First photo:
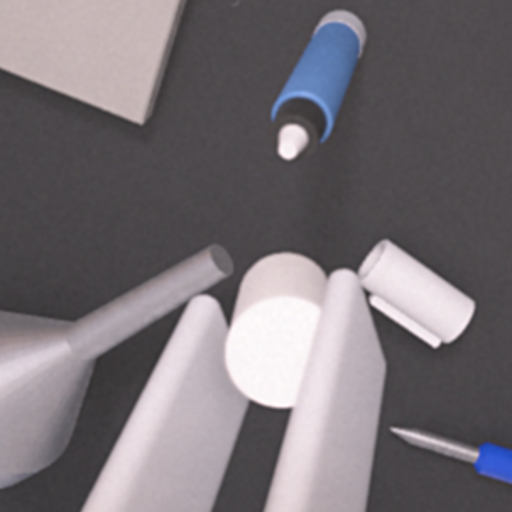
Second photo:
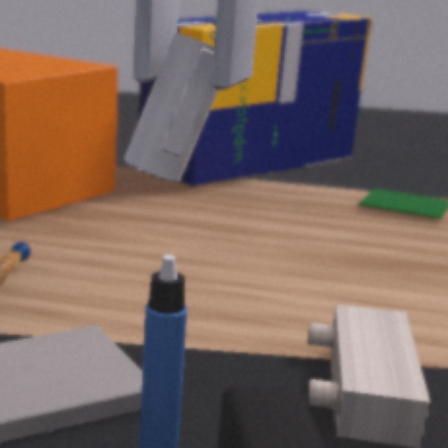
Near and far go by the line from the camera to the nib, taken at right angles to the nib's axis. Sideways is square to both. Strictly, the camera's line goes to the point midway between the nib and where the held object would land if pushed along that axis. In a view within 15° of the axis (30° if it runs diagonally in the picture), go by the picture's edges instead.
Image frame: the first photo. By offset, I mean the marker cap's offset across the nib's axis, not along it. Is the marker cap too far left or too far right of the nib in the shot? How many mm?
Right, 8 mm

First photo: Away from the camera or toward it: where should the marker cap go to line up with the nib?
Toward it

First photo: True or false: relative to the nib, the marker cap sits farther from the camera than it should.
True

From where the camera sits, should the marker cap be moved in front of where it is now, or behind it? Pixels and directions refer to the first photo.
in front

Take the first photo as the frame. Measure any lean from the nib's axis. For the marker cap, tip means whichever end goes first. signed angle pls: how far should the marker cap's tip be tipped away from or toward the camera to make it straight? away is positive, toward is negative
-21°

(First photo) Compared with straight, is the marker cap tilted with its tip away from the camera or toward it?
It's tilted with its tip away from the camera.

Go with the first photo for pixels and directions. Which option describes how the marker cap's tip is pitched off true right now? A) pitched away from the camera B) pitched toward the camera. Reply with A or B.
A

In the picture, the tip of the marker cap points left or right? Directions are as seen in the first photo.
left
